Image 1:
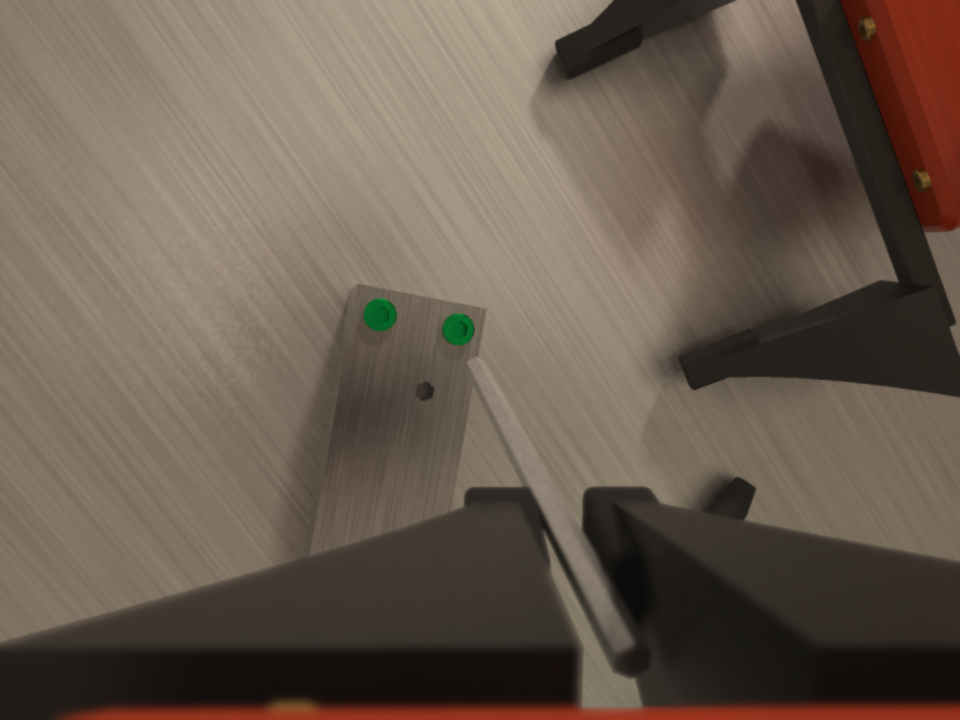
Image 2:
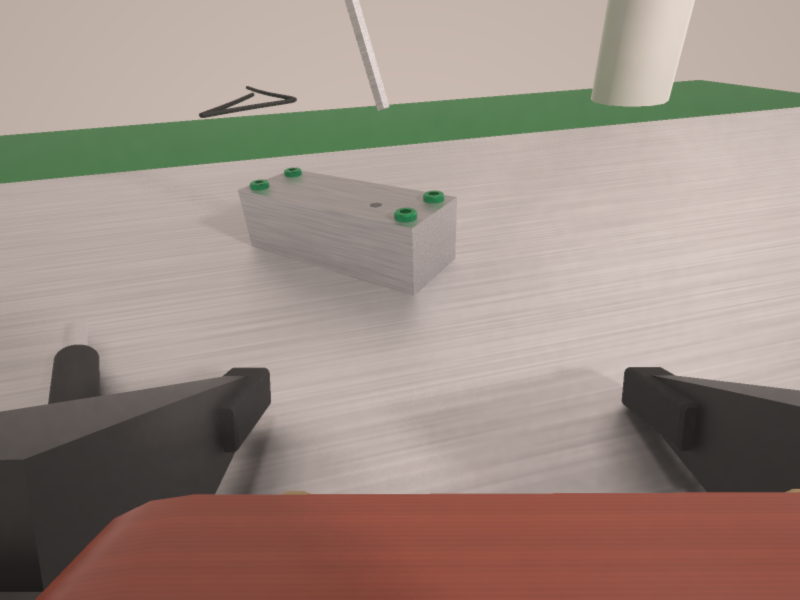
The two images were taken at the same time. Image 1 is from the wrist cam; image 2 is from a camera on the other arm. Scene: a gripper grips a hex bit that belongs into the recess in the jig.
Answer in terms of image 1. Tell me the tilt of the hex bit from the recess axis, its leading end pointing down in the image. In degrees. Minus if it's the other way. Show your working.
Leading end at (475, 366)
50 mm back along its center line: (553, 513)
If it were straight, that would be at (578, 386)
The difference has a component of 129.0 px down in the image
At about 8.95 px/mm, that's 129.0 / 8.95 = 14.4 mm
Its tail end leans asin(14.4 / 50) = 17° that way, so its leading end points up in the image
So: -17
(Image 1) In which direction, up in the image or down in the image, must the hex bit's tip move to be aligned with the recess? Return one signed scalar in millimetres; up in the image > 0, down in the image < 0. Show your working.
Leading end at (475, 366), recess at (424, 391)
Gap along the axis ≈ 28.9 mm
Pushed straight in, it lands at (444, 359)
Its miss has a component of 31.4 px up in the image
Scale that way ≈ 4.74 px/mm
Offset = 31.4 / 4.74 = 6.6 mm
So: -6.6
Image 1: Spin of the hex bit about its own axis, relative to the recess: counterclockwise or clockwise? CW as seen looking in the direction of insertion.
Counterclockwise
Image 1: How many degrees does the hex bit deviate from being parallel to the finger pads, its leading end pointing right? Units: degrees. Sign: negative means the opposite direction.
-10
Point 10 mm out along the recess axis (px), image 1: (433, 395)
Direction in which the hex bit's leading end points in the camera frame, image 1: [-0.18, -0.32, 0.93]
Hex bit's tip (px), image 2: (383, 109)
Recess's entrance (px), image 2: (375, 205)
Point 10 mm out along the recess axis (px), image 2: (373, 173)
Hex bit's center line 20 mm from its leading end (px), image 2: (358, 24)
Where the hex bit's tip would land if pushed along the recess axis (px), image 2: (389, 212)
